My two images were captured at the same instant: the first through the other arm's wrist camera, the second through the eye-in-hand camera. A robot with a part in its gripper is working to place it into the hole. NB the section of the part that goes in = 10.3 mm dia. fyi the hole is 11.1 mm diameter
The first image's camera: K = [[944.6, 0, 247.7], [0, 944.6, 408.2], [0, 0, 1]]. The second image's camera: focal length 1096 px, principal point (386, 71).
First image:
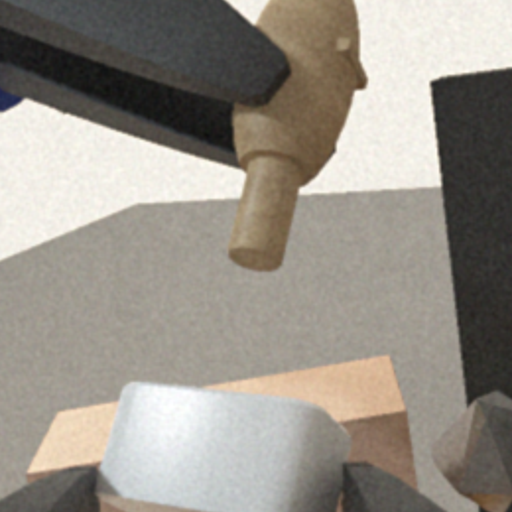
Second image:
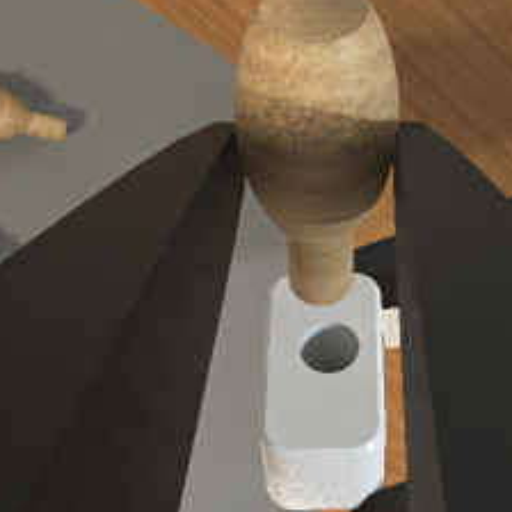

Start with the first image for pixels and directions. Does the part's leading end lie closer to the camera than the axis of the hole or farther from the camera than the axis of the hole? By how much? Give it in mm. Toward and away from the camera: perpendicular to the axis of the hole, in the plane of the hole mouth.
farther, 3 mm

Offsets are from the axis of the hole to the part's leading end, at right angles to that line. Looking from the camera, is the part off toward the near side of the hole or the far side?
Far side
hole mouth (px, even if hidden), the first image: (244, 408)
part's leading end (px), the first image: (254, 260)
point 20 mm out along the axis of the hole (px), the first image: (271, 301)
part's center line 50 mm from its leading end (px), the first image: (309, 28)
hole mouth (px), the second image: (329, 346)
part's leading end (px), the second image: (321, 280)
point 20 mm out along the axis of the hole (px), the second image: (326, 281)
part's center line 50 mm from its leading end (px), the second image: (315, 55)
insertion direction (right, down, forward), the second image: [-0.01, 0.73, 0.68]
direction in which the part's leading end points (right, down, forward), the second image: [-0.03, 0.72, 0.69]
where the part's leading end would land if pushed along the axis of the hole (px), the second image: (325, 375)
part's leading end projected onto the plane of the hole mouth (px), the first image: (216, 406)
